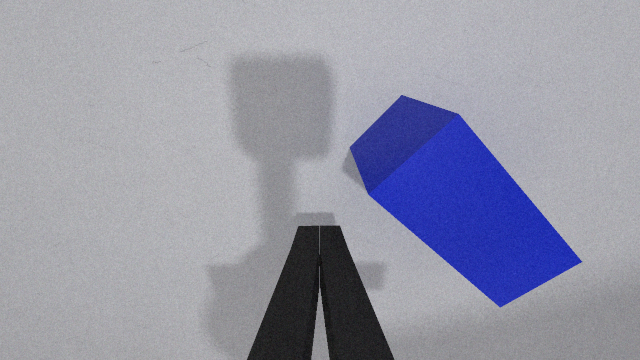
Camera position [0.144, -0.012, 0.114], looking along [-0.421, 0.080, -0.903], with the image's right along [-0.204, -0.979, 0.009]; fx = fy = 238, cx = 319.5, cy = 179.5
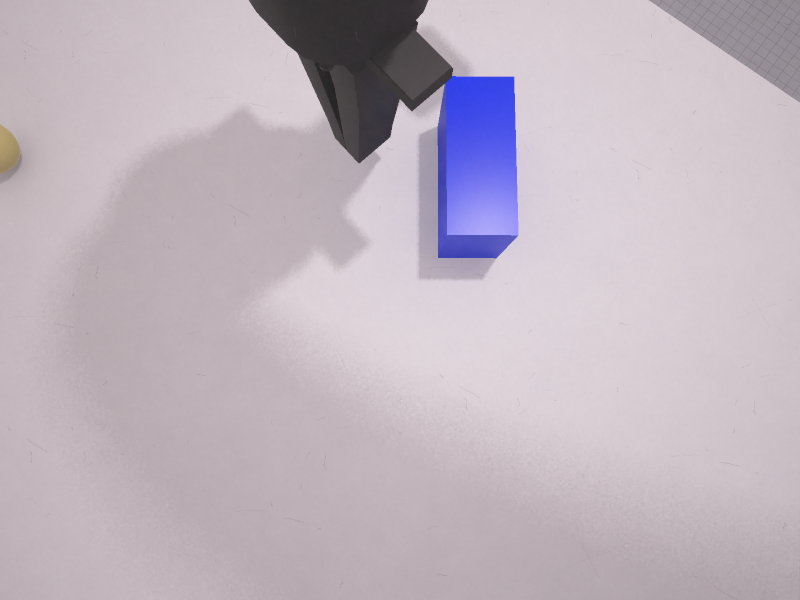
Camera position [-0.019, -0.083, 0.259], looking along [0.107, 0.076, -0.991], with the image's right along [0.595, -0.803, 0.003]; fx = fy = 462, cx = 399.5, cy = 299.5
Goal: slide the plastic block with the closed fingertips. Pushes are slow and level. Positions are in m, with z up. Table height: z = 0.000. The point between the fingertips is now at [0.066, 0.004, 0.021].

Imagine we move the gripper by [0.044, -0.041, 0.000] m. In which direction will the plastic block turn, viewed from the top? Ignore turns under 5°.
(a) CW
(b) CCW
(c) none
a

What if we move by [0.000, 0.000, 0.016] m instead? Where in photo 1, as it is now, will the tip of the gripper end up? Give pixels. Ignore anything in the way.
[319, 268]
